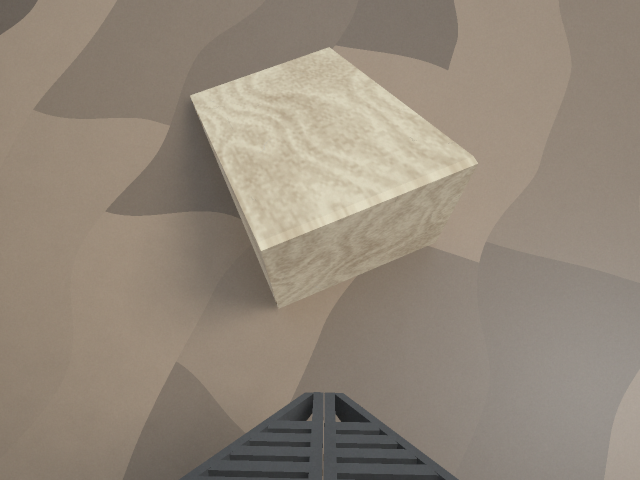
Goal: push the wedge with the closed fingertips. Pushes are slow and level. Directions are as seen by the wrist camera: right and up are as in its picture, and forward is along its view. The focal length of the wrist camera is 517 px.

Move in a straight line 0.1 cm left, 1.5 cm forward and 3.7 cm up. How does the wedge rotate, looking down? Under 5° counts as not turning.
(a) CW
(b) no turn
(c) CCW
b

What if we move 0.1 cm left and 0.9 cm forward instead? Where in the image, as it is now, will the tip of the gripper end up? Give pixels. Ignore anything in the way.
[319, 387]

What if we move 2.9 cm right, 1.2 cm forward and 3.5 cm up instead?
[457, 225]

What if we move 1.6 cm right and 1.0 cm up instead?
[405, 348]

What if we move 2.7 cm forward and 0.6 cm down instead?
[323, 392]
